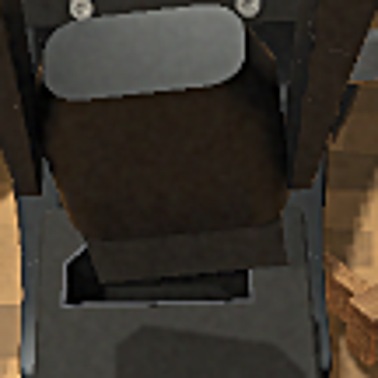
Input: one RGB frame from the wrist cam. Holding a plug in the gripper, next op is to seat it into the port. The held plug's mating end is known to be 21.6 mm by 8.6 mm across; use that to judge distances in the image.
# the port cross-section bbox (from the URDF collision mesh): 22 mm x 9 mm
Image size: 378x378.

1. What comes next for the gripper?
Tilt the plug's rear end 8 degrees right, pivoting on its leading end. Move the plug 4.3 mm left and 1.5 mm to the far side. Then slide it straight in.
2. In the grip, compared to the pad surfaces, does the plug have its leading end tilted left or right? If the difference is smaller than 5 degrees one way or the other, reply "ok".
right
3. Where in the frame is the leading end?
(192, 243)
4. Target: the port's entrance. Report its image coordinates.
(157, 269)
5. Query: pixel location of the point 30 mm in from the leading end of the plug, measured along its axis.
(151, 81)
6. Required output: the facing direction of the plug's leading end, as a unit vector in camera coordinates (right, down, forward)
[0.15, 0.56, 0.82]
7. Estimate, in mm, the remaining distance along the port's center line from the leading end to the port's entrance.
8.2 mm
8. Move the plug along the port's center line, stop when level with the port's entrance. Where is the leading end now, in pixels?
(192, 279)
